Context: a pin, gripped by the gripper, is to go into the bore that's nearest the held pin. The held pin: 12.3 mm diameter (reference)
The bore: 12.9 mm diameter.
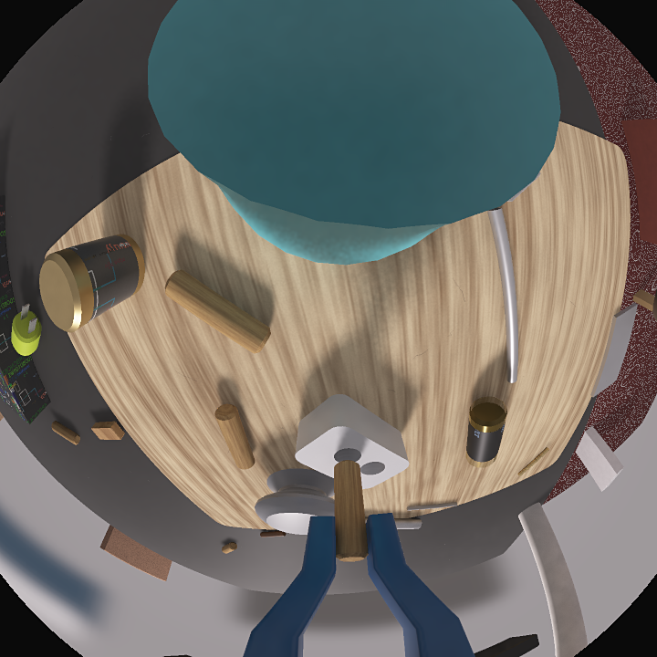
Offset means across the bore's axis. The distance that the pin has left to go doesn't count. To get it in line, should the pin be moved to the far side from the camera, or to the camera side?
To the camera side, 3.5 mm.
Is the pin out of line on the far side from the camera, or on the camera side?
On the far side from the camera, 3.5 mm.
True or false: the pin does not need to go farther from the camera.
True
